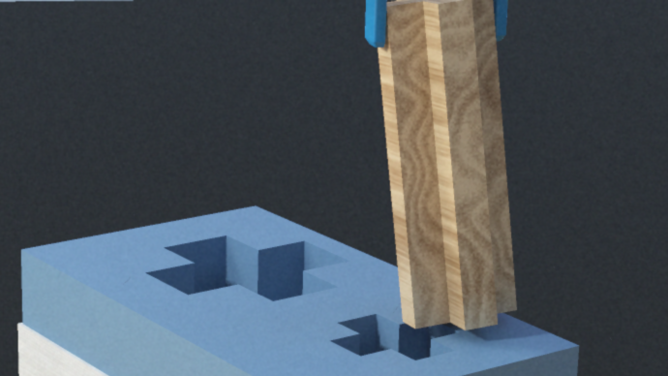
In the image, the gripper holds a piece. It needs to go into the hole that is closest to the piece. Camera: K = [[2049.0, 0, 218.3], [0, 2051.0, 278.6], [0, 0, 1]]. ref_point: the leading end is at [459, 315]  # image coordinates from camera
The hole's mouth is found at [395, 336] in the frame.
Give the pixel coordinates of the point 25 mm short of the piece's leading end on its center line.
[453, 240]
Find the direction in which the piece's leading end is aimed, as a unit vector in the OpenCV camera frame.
[0.11, 0.97, 0.23]
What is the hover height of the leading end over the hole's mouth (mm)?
2.8
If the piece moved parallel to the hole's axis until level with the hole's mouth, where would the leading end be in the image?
[459, 323]
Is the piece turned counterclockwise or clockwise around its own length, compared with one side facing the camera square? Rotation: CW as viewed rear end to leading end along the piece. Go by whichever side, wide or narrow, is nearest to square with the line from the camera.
counterclockwise
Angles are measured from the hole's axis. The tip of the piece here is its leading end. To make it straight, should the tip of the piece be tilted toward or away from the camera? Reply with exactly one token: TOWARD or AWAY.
AWAY
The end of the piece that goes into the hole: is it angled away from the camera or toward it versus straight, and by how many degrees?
Toward the camera, 5°
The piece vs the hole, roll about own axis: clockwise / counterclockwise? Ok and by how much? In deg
17° clockwise
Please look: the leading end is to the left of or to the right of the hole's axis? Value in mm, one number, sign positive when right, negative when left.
20.2
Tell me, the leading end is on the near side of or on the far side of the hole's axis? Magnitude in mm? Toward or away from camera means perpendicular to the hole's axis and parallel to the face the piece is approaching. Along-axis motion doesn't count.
14.5 mm to the far side
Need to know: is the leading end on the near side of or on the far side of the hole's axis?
far side
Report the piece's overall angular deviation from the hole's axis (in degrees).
9
